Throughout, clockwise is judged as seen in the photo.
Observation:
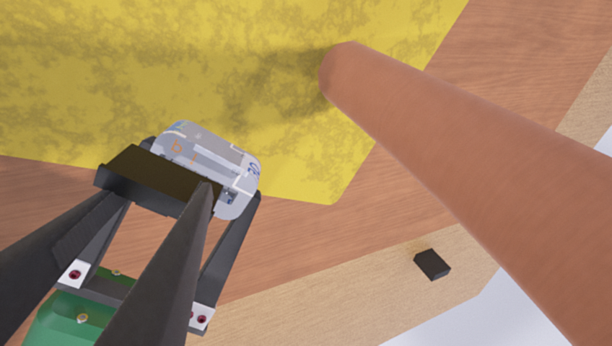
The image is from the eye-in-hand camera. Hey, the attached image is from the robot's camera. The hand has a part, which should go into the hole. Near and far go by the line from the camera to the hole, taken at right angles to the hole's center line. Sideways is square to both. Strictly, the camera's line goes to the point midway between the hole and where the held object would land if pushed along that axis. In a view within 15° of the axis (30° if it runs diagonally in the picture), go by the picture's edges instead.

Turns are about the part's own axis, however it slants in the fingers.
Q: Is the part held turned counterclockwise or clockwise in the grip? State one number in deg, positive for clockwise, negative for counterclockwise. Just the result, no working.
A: +31
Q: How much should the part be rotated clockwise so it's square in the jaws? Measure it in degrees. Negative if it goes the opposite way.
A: -31
